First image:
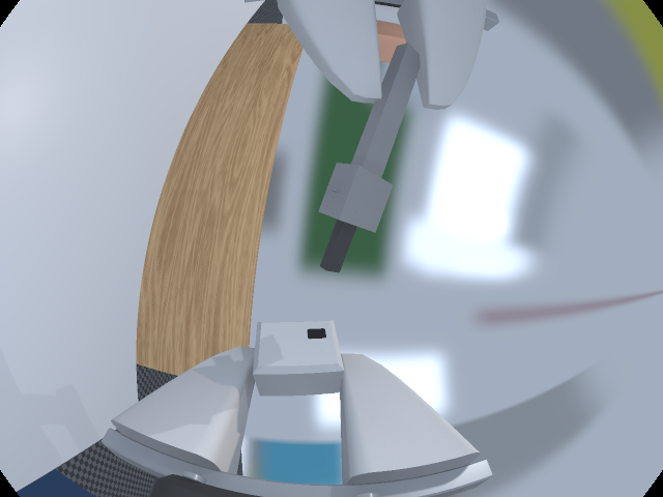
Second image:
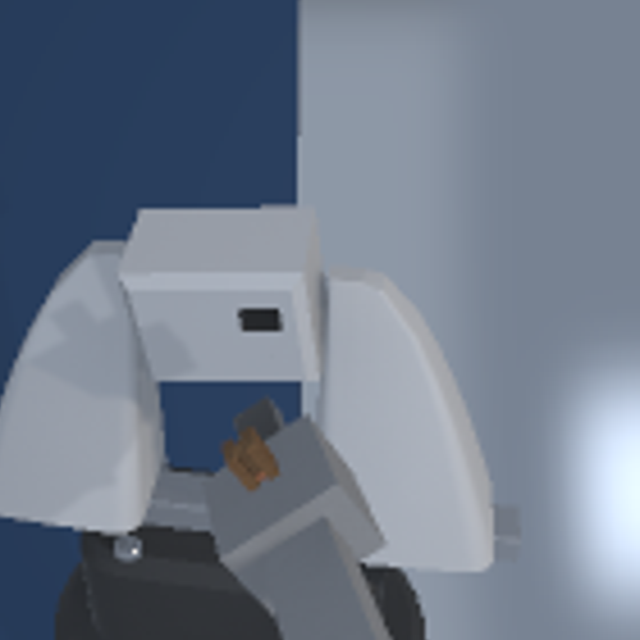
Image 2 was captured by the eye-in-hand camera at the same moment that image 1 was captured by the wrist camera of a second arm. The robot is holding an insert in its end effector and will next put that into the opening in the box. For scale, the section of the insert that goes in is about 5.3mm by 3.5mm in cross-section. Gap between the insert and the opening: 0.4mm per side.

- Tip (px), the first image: [329, 269]
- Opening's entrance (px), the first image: [316, 333]
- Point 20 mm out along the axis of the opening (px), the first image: [319, 285]
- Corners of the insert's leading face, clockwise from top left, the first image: [319, 265], [332, 268], [340, 273], [325, 270]
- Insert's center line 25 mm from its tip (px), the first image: [360, 186]
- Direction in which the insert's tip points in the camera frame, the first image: [-0.35, 0.93, 0.14]
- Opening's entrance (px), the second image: [260, 320]
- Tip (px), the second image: [257, 416]
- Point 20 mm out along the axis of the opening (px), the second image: [239, 427]
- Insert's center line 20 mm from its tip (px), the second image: [287, 505]
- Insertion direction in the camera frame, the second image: [-0.06, -0.62, 0.78]
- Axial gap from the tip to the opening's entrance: 22 mm
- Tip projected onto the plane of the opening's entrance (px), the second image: [279, 295]
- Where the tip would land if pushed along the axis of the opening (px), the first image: [325, 323]
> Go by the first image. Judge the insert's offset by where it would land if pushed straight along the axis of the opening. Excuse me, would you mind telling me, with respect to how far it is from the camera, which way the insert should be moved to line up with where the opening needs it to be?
Nearer the camera
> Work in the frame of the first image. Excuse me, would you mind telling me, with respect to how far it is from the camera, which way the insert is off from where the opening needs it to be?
Too far from the camera
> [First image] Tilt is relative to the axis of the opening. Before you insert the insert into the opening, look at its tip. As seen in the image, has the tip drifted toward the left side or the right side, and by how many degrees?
The left side, 15.8 degrees
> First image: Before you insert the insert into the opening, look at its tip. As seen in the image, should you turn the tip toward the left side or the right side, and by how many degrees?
The right side, 15.8 degrees
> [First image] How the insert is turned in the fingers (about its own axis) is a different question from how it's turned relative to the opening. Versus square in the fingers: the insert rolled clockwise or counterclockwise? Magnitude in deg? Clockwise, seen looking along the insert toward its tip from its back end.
30.4 degrees counterclockwise
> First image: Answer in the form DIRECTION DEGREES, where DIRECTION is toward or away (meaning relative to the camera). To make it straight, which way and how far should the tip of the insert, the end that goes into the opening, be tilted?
away 20.6
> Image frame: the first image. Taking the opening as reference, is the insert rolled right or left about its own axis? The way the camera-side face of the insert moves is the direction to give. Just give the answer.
Right
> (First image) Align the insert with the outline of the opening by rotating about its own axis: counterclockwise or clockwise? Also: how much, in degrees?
24.2 degrees clockwise
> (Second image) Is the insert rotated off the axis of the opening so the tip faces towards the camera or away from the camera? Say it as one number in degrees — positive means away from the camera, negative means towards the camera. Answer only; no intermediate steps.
22.2
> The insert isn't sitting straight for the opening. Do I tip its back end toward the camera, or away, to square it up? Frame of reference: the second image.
Away
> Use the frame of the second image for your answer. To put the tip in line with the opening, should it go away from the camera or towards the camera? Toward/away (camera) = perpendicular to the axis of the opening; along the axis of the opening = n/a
Away
